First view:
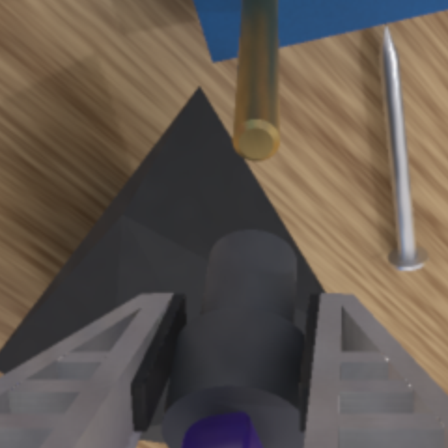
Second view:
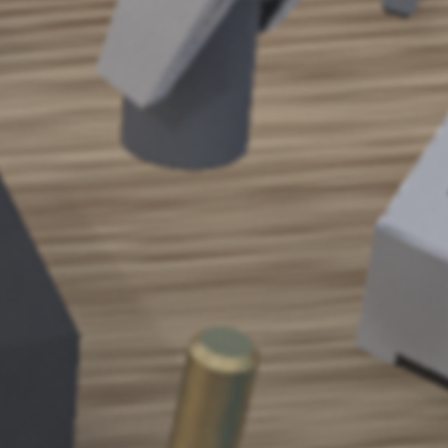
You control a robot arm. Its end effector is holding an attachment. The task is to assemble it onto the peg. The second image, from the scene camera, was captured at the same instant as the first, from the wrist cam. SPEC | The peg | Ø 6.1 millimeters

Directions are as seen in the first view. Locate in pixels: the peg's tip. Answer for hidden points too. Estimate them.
(256, 143)
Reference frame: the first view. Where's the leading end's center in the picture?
(253, 261)
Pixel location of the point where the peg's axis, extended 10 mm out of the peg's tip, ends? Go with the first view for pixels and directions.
(255, 182)
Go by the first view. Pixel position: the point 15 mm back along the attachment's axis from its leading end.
(243, 354)
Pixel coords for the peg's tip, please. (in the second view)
(226, 342)
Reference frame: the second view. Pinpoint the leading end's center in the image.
(183, 146)
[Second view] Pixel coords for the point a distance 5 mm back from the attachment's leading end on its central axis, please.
(188, 89)
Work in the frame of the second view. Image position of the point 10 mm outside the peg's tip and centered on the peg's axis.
(248, 242)
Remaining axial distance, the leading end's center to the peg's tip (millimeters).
15.7 mm
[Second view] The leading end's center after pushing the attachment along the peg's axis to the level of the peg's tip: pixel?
(152, 303)
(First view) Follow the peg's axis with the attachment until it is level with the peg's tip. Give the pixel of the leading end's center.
(255, 194)
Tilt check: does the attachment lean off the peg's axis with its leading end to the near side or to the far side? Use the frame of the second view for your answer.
Near side
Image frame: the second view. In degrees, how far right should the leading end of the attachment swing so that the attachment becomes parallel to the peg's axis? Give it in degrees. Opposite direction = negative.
-6
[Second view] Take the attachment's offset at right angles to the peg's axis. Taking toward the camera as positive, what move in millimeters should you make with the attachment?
3.4 mm
